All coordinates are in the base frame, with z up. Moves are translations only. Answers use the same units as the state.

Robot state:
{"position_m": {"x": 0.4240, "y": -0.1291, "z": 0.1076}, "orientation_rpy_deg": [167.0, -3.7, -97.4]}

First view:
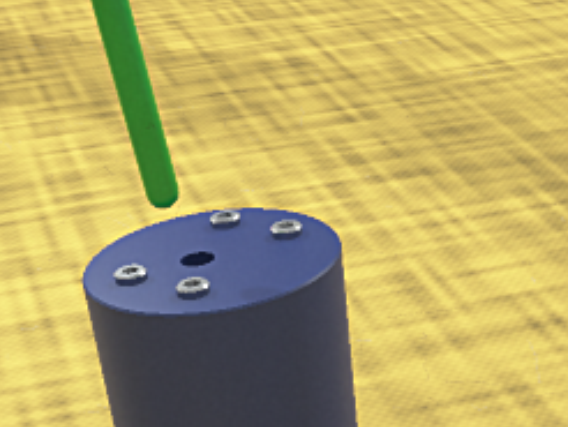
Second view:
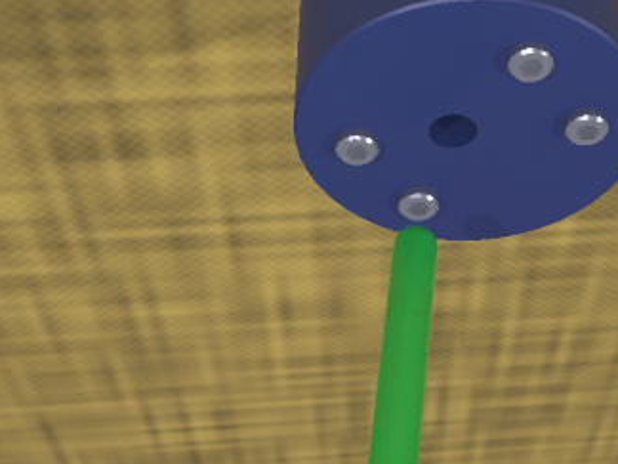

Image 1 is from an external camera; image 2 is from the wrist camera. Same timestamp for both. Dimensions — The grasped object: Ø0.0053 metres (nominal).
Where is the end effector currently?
{"x": 0.4240, "y": -0.1291, "z": 0.1076}
